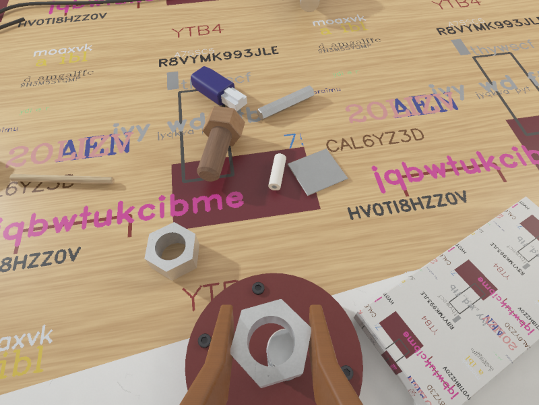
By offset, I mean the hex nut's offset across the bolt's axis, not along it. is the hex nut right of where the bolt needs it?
no
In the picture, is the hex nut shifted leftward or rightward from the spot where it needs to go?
It's shifted leftward.
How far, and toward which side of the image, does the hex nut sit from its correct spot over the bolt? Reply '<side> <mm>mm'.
left 6.0mm
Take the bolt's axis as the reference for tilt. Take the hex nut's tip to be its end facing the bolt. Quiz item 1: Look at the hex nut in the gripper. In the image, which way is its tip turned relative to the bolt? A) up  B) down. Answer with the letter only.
A
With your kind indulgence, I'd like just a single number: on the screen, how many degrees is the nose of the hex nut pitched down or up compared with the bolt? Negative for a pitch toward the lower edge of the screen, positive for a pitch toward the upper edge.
+4°
